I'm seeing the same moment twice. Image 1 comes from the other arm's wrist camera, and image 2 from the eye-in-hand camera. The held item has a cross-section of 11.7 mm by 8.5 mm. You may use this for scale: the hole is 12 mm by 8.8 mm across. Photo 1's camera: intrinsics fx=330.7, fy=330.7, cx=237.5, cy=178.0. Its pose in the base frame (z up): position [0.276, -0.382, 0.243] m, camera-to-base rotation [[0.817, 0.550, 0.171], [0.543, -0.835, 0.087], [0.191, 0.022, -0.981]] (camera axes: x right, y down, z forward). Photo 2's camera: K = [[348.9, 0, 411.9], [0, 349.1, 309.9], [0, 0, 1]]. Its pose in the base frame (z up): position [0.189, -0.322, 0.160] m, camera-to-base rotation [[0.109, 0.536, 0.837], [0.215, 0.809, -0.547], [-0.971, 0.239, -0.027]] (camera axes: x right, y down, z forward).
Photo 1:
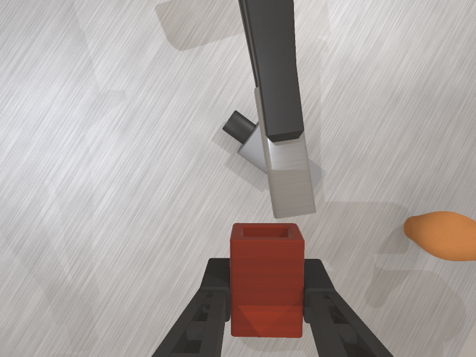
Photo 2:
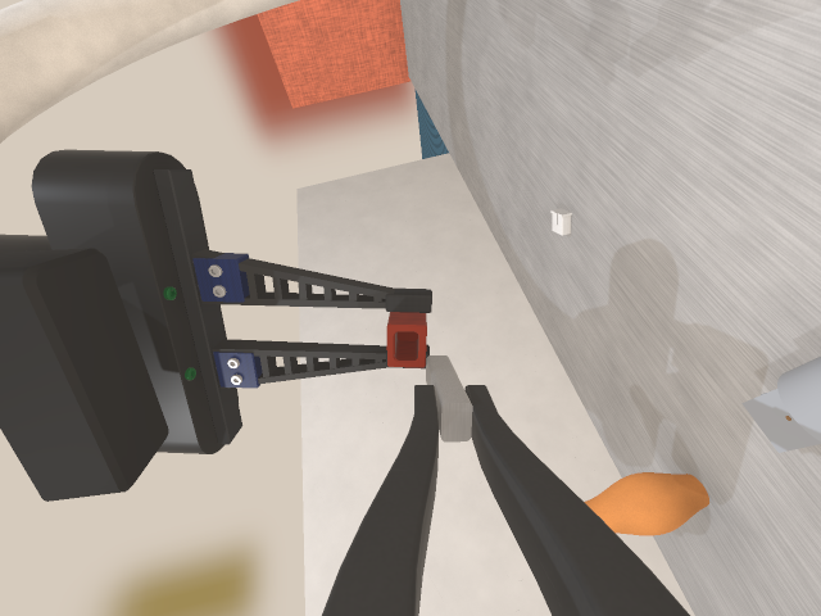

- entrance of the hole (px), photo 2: [406, 347]
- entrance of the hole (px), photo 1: [266, 230]

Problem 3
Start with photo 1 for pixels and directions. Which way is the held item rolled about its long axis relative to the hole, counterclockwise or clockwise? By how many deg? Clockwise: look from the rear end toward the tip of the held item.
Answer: counterclockwise, 1 deg
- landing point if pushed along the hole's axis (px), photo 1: [293, 218]
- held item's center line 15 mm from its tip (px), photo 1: [286, 162]
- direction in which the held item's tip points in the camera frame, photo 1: [0.16, 0.99, 0.06]
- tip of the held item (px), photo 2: [437, 370]

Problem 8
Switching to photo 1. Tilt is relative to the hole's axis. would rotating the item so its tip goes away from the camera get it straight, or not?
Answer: yes

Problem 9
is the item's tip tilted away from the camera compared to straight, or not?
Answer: no
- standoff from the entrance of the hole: 1.5 mm

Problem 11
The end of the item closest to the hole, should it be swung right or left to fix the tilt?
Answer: It should be swung left.

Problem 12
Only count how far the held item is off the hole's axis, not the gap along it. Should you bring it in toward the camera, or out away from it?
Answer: In toward the camera

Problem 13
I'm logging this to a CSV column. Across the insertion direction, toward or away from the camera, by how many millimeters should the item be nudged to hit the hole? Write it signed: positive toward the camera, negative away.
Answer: 12.4
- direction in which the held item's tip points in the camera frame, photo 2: [-0.08, -0.23, 0.97]
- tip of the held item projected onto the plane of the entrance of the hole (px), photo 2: [437, 368]
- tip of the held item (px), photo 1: [294, 213]

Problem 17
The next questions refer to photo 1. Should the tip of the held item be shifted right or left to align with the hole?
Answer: left
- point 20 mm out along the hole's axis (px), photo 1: [266, 152]
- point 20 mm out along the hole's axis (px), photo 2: [404, 377]

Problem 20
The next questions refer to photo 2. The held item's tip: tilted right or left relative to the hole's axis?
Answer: left

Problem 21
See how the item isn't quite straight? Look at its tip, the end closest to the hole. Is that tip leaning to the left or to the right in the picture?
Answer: Left
